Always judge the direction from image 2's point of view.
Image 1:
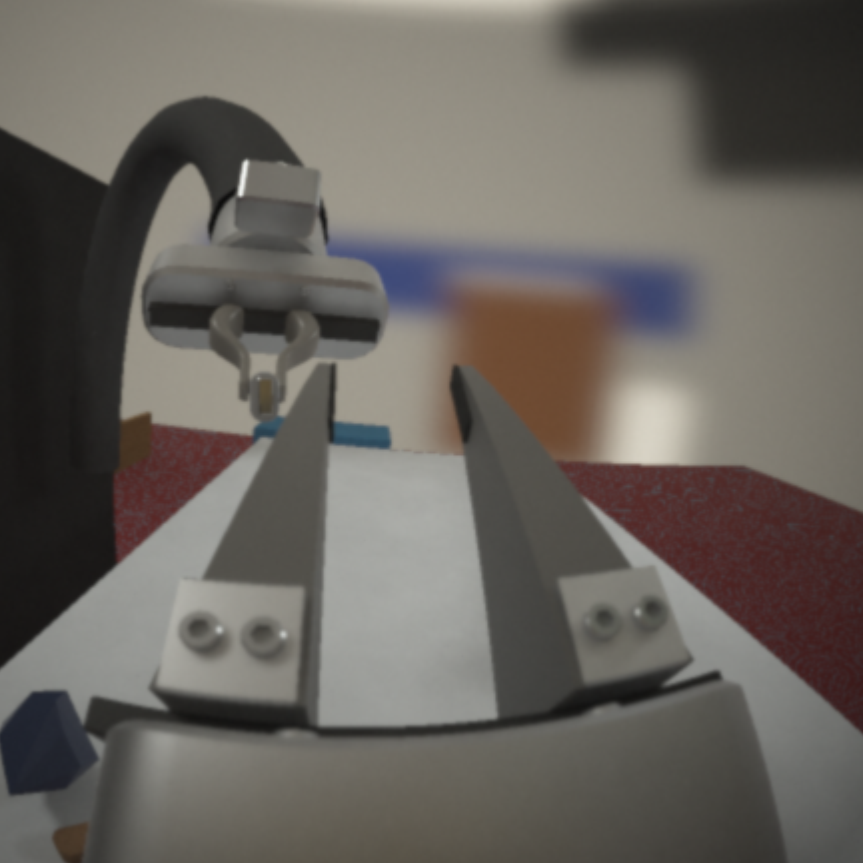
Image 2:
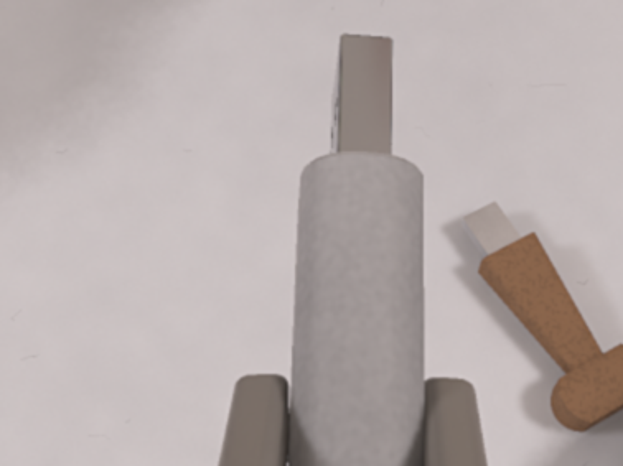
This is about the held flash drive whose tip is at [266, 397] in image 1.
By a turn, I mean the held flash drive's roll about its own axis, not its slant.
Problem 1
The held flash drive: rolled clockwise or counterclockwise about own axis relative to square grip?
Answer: clockwise

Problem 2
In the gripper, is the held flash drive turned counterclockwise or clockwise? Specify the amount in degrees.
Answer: 5° clockwise
